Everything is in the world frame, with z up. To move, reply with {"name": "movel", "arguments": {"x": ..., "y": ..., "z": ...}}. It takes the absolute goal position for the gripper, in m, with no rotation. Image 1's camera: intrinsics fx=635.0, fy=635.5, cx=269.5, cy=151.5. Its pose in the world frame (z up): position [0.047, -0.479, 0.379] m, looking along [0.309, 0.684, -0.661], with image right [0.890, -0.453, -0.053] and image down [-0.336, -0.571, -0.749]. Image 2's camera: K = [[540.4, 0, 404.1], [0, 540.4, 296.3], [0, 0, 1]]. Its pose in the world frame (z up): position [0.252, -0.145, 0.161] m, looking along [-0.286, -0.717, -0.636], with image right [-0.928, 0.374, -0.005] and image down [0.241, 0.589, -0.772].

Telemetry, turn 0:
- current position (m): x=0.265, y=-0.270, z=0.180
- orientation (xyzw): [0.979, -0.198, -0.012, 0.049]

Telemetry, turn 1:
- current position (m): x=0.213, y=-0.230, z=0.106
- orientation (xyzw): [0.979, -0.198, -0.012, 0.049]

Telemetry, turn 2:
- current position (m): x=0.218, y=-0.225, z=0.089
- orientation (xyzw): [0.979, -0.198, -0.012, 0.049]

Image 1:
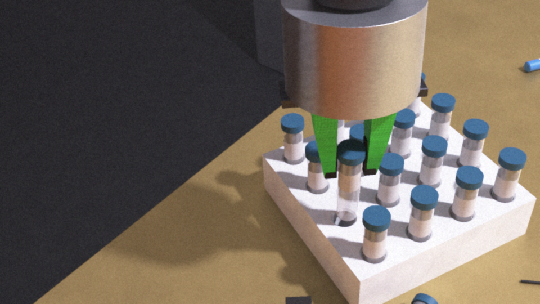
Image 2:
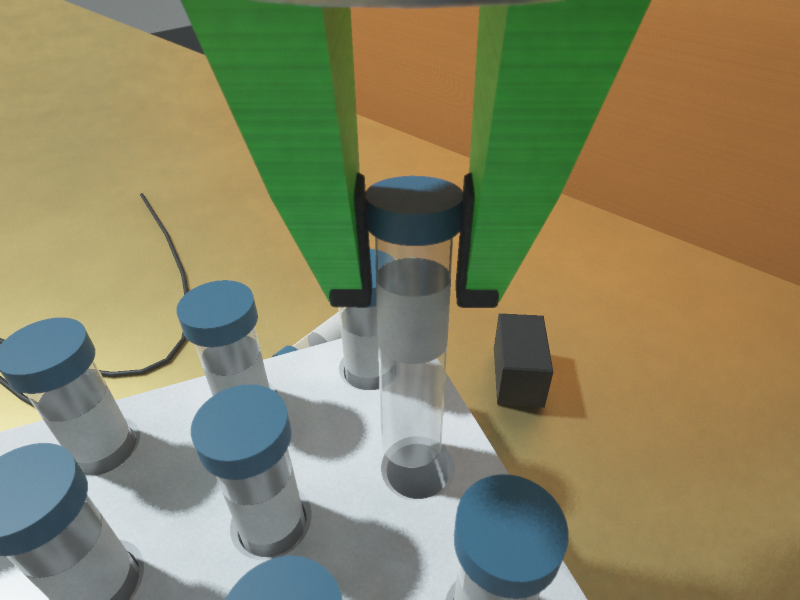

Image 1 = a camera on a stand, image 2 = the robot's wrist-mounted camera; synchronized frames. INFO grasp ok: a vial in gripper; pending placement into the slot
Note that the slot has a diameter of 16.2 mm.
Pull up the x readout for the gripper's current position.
0.218
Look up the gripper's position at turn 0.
x=0.265, y=-0.270, z=0.180
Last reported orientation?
[0.979, -0.198, -0.012, 0.049]
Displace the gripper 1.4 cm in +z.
{"name": "movel", "arguments": {"x": 0.218, "y": -0.225, "z": 0.103}}
